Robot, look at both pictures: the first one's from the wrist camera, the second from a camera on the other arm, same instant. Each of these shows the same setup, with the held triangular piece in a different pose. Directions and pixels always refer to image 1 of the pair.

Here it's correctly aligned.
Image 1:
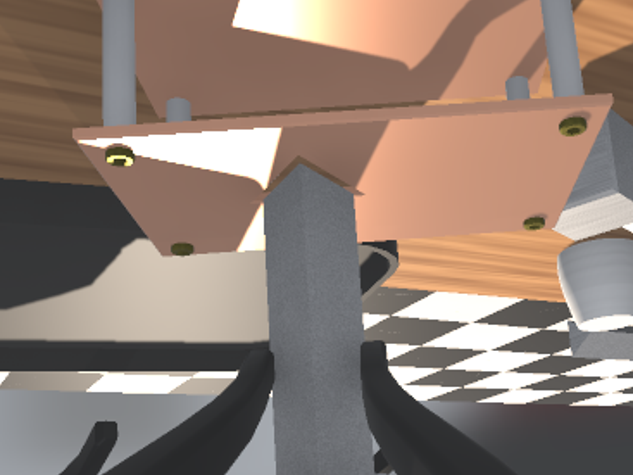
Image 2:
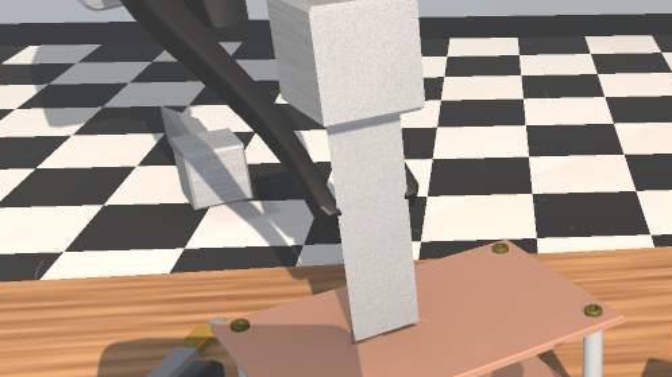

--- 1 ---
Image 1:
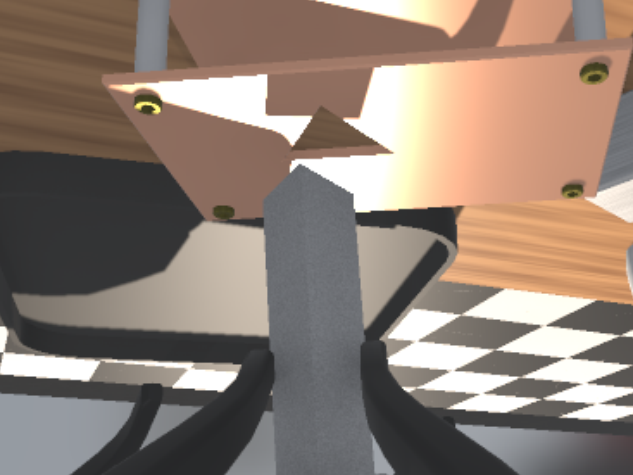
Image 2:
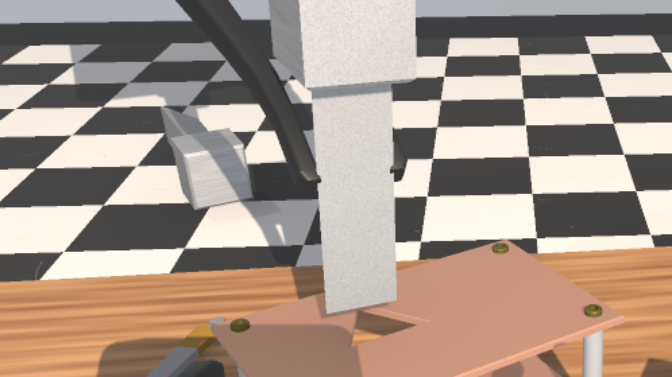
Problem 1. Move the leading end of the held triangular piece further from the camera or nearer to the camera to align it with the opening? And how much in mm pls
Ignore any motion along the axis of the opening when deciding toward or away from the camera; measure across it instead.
Nearer, 1 mm

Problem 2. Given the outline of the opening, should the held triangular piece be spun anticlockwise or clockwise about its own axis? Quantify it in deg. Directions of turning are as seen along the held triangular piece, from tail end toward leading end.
Anticlockwise, 6 degrees

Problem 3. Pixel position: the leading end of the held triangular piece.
[305, 186]

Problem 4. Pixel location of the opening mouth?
[333, 141]

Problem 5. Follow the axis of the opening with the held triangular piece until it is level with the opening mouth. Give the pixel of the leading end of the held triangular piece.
[305, 143]

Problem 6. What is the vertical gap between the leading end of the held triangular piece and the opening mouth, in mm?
9 mm

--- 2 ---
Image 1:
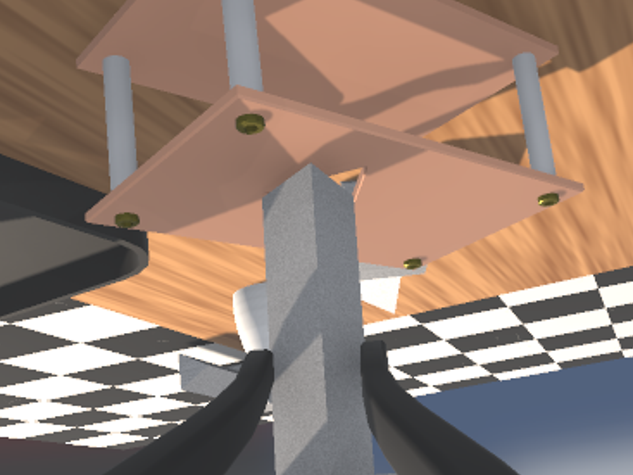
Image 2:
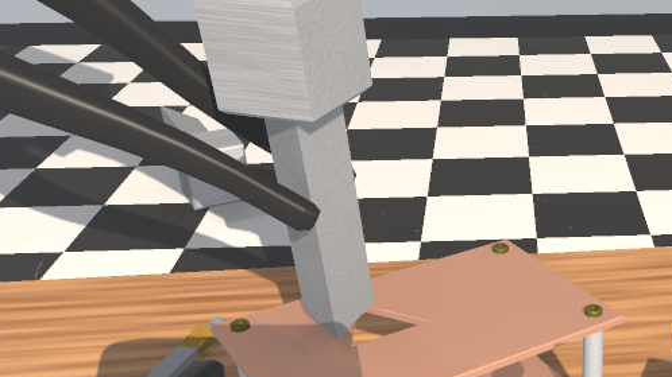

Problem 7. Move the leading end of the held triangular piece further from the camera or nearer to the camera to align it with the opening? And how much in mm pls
Further, 9 mm

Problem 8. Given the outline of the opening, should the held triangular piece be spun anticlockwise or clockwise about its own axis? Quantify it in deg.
Clockwise, 34 degrees

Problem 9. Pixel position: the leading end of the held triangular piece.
[309, 186]

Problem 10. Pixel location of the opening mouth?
[327, 191]

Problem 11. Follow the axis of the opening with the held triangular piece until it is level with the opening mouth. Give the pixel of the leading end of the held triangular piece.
[307, 174]

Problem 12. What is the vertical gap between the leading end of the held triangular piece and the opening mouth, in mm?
2 mm

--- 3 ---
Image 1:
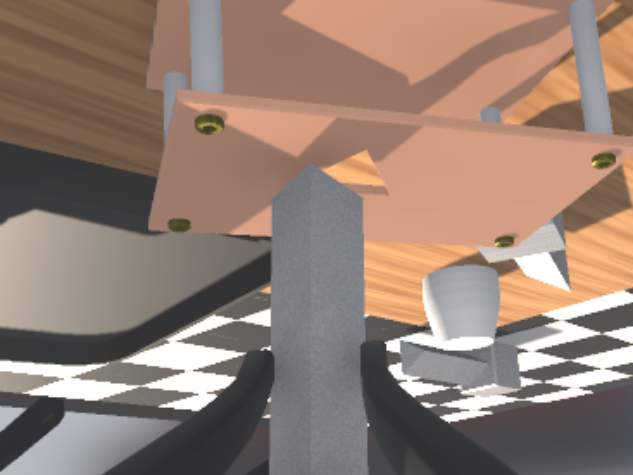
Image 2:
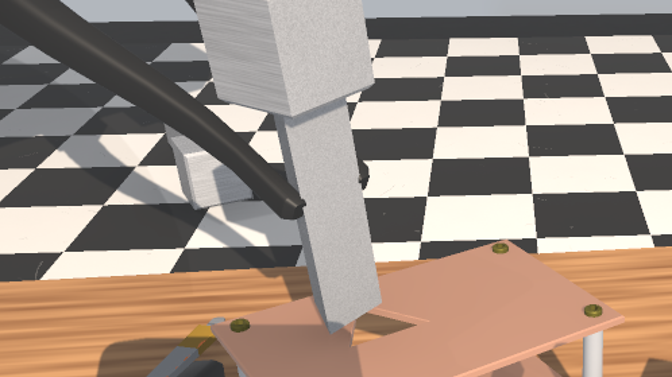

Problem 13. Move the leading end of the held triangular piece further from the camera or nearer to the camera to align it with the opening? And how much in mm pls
Further, 5 mm

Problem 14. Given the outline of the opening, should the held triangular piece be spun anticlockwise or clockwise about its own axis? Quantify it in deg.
Clockwise, 19 degrees

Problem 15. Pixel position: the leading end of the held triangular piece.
[315, 187]

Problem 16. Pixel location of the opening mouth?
[347, 178]

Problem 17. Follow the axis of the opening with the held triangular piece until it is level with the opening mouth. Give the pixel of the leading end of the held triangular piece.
[313, 168]

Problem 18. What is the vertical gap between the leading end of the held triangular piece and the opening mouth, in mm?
4 mm

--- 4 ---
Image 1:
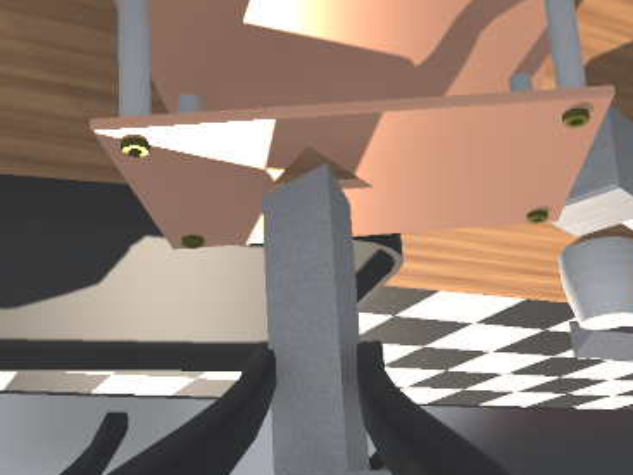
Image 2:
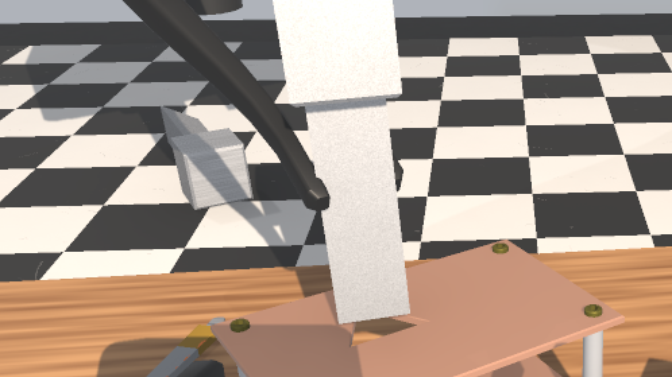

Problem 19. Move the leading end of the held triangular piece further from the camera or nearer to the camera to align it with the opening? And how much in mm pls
Further, 2 mm

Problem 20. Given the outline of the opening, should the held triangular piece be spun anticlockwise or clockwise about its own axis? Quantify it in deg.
Anticlockwise, 19 degrees

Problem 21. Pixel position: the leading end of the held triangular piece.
[313, 188]

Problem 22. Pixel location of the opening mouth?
[314, 177]

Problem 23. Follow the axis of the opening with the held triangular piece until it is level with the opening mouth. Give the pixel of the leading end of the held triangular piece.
[312, 173]

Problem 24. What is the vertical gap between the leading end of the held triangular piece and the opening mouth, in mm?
3 mm

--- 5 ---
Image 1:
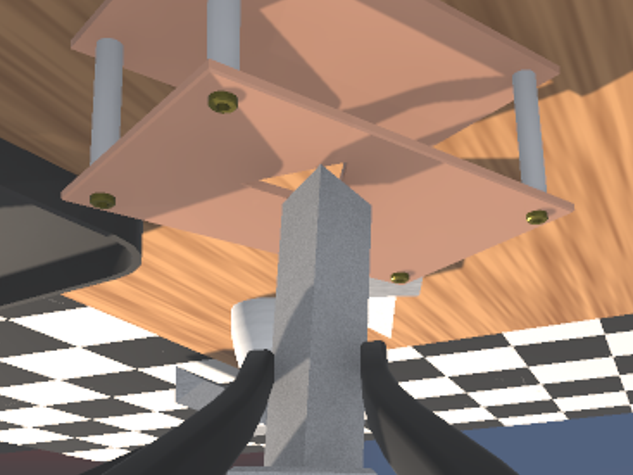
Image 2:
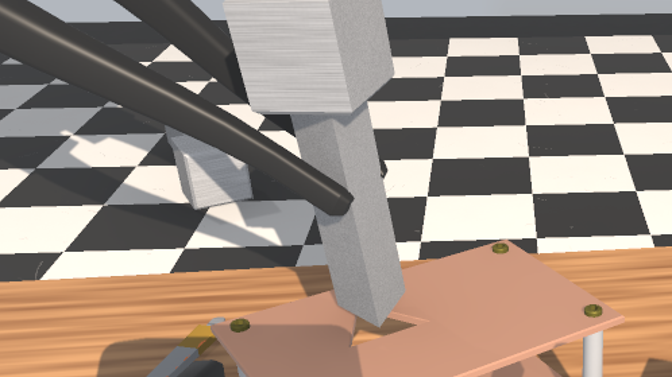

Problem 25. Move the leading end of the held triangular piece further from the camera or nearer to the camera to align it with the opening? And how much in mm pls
Further, 3 mm

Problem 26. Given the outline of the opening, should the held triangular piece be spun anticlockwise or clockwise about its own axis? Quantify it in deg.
Clockwise, 41 degrees

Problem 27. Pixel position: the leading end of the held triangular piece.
[325, 191]

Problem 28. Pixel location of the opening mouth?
[307, 187]

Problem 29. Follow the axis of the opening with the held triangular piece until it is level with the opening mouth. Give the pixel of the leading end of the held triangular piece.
[324, 180]

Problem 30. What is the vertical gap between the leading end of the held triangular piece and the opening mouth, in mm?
2 mm
